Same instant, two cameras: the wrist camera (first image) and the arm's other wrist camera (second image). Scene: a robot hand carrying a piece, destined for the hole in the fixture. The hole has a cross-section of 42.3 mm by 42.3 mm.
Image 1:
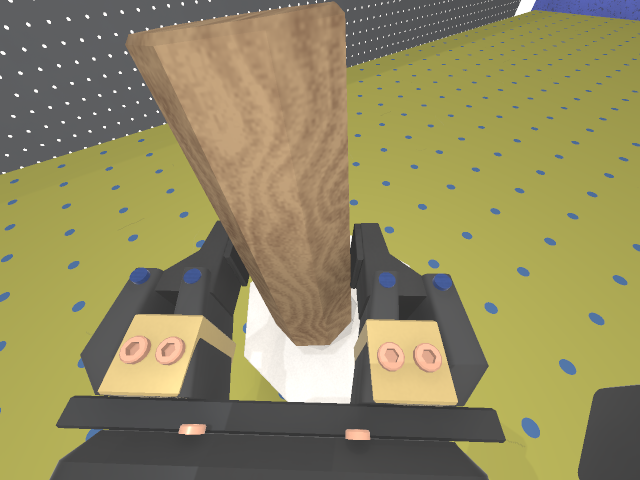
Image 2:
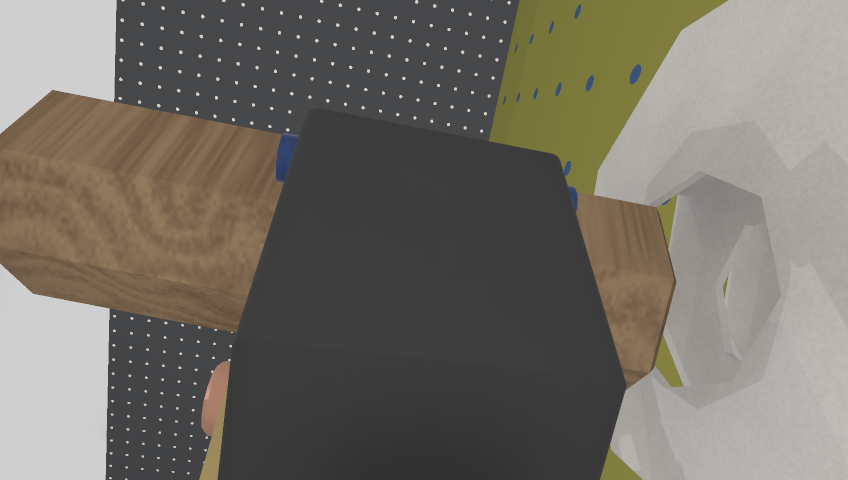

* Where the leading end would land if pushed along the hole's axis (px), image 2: [686, 309]
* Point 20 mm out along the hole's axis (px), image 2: [591, 264]
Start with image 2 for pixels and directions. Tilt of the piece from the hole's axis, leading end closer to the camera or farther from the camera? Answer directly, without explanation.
Closer
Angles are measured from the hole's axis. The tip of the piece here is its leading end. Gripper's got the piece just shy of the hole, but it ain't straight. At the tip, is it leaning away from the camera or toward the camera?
Toward
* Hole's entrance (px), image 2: [681, 279]
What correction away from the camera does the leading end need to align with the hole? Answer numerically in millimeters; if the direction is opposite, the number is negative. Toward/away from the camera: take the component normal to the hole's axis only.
3
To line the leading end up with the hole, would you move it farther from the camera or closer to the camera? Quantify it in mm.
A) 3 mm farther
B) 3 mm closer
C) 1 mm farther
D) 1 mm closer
A
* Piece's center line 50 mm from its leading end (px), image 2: [370, 251]
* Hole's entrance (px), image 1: [317, 308]
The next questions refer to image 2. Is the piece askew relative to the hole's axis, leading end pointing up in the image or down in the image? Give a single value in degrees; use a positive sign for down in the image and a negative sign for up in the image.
1.8
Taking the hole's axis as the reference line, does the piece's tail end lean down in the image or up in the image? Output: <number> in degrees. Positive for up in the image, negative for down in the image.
1.8
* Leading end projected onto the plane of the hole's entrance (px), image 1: [315, 319]
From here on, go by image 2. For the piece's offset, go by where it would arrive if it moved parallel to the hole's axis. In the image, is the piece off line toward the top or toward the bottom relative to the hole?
Toward the bottom
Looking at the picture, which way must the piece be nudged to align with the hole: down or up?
Up
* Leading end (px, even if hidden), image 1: [314, 309]
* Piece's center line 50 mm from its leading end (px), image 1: [297, 242]
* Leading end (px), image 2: [619, 299]
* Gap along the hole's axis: 15 mm
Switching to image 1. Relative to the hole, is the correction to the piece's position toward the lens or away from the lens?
Away from the lens
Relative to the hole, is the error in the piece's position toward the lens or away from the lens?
Toward the lens
